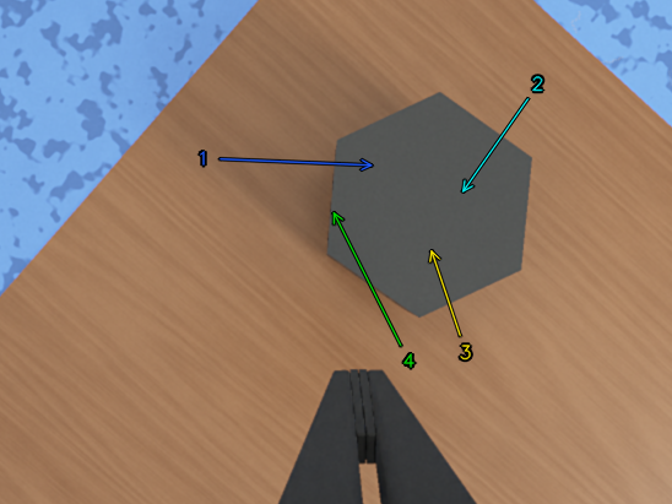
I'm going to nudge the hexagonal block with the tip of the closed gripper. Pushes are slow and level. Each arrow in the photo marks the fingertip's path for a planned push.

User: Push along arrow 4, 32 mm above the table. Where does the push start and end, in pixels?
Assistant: From [400, 345] to [334, 213]

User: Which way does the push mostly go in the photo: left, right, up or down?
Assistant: up

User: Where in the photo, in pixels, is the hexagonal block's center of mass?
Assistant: [420, 210]

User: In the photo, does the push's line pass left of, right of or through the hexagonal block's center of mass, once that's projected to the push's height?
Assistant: Left of it

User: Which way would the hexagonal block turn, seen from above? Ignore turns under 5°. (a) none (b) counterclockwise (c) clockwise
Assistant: c
